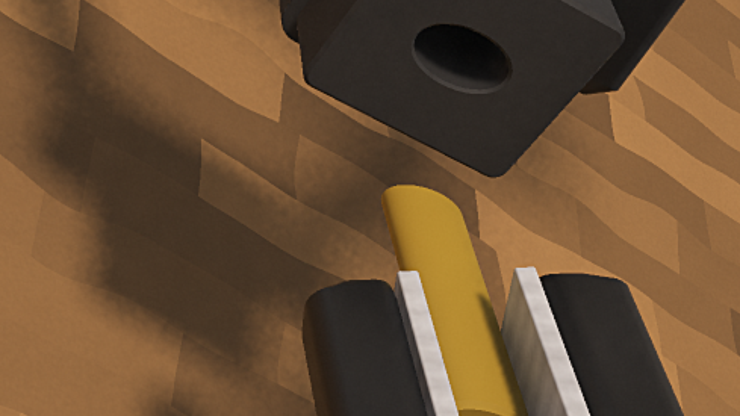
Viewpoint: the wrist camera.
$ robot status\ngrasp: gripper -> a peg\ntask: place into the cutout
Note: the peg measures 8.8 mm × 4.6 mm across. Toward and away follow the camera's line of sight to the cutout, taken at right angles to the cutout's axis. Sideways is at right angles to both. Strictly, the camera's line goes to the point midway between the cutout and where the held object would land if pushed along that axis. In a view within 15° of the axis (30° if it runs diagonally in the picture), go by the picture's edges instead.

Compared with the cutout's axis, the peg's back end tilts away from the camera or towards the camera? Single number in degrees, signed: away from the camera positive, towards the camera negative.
3
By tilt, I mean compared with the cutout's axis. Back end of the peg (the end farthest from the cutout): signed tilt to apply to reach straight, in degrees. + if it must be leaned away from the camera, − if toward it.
-3°
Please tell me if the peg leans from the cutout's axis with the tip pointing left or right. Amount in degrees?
left, 3°
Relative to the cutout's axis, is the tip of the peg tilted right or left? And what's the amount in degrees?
left, 3°
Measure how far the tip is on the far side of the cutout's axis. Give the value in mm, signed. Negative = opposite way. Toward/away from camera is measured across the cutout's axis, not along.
10
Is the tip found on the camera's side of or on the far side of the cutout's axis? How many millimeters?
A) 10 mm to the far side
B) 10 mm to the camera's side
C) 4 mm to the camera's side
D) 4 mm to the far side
A
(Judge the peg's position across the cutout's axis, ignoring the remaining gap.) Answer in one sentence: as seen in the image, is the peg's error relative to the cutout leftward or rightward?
Its error is leftward.
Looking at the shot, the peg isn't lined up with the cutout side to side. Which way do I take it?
Right
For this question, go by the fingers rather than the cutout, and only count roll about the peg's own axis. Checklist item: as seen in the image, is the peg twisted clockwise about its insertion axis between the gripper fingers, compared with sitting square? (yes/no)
Yes
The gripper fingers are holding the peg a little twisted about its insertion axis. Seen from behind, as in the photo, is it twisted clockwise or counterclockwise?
Clockwise
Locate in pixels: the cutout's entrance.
(462, 59)
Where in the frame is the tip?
(420, 205)
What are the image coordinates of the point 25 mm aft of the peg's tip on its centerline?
(477, 394)
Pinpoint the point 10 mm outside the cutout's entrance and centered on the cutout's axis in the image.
(478, 117)
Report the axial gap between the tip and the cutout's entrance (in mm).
7 mm
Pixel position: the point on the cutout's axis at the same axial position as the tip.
(473, 102)
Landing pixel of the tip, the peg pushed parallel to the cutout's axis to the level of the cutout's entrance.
(411, 160)
